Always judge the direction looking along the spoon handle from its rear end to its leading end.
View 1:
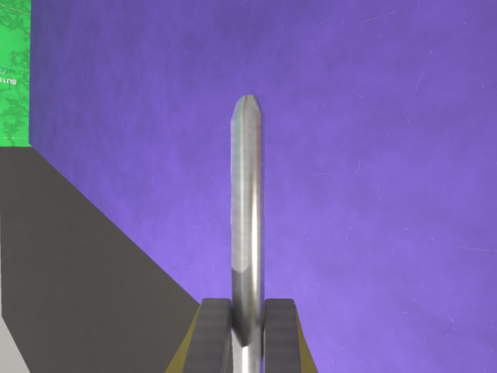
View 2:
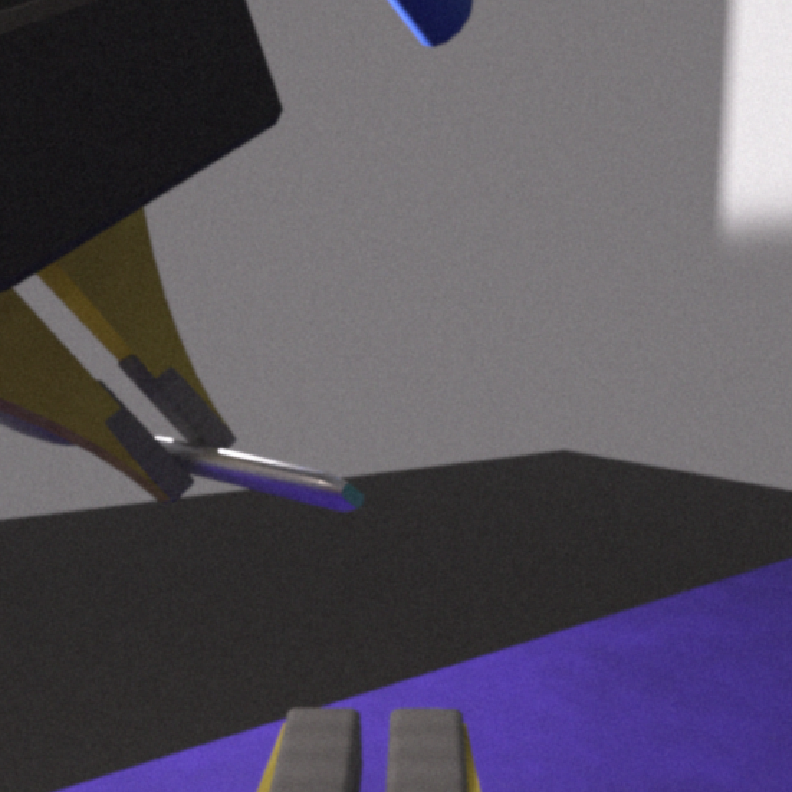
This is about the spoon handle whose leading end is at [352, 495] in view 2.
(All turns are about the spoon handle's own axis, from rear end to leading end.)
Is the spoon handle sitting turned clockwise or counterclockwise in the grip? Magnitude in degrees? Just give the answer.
22° clockwise
